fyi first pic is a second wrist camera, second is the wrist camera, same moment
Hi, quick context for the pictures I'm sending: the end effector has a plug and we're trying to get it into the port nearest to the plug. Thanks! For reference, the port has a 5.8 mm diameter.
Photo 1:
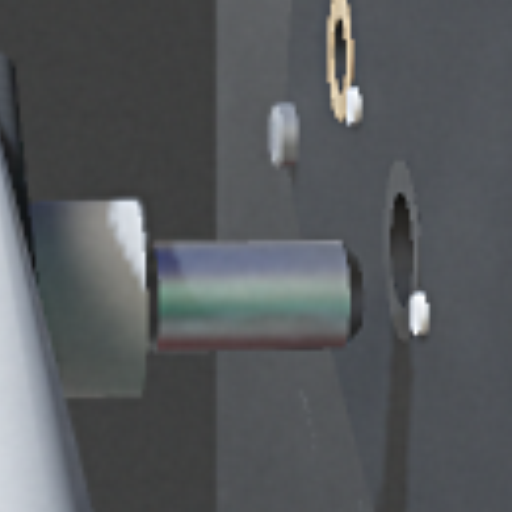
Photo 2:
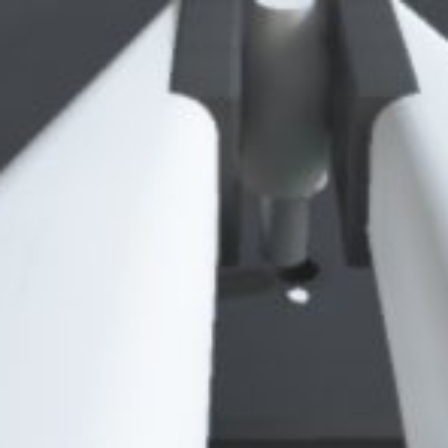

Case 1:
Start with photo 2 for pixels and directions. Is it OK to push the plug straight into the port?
Not yet. Shift the plug 1.5 mm right and 1.7 mm away from the camera. Then push it straight in.
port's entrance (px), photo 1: (402, 249)
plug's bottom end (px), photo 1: (356, 294)
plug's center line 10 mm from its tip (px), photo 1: (157, 297)
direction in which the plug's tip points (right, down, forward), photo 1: [1.00, -0.02, -0.01]
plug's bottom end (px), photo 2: (282, 259)
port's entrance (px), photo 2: (295, 269)
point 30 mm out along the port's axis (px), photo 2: (298, 37)
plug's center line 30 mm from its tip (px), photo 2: (285, 21)
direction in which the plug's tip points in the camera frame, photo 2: [0.00, 0.94, 0.33]
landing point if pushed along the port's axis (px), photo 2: (282, 277)
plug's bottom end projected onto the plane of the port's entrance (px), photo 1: (405, 293)
